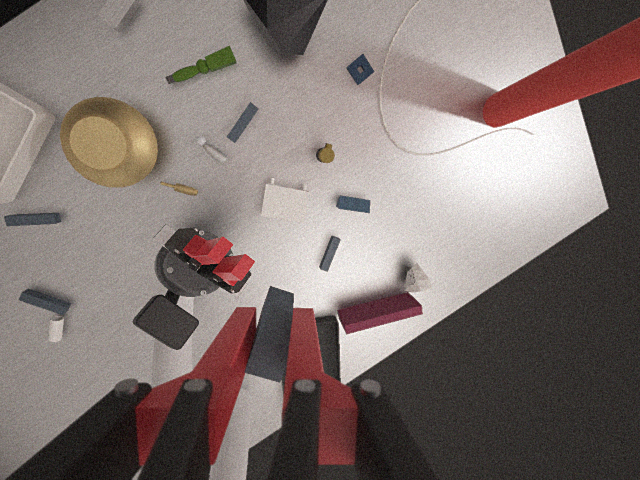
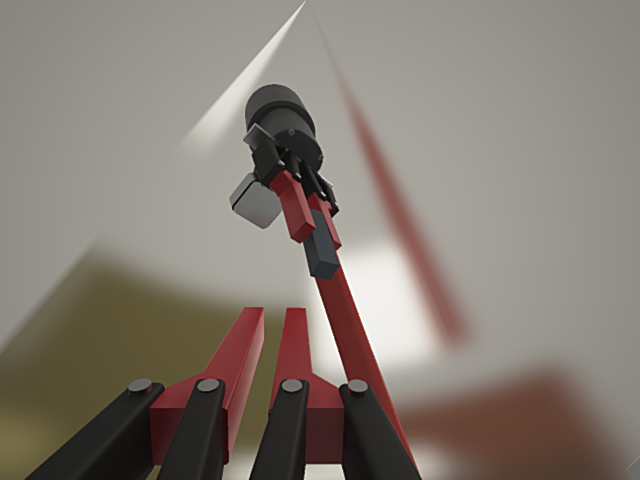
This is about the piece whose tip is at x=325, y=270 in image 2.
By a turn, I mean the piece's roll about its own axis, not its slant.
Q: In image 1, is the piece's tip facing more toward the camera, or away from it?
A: Away
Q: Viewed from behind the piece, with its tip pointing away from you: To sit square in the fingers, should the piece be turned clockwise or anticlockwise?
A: Anticlockwise
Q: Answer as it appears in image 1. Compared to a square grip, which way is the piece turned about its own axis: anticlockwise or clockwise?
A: Clockwise
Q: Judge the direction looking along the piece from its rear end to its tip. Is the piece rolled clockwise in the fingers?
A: Yes
